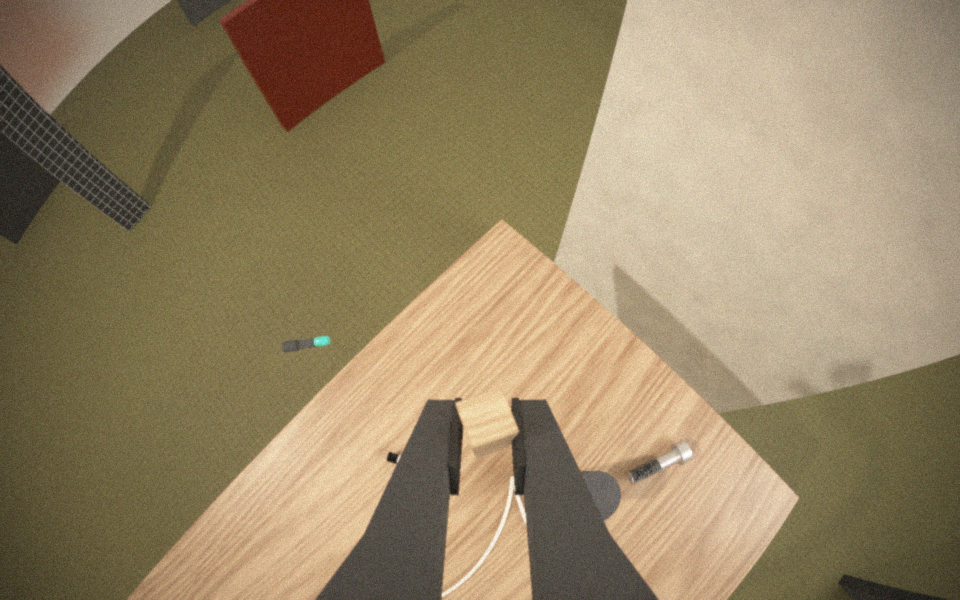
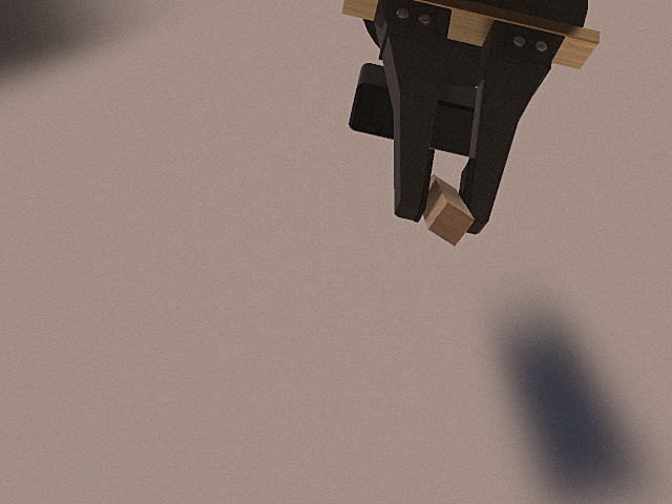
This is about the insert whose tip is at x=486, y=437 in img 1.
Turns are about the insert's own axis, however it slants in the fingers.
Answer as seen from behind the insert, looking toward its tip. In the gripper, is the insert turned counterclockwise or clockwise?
counterclockwise

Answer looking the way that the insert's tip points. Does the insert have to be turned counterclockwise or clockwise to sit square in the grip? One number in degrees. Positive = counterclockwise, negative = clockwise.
-20

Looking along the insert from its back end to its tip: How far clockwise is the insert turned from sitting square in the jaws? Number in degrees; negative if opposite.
-20

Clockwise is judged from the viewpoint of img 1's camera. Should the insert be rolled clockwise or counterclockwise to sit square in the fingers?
clockwise
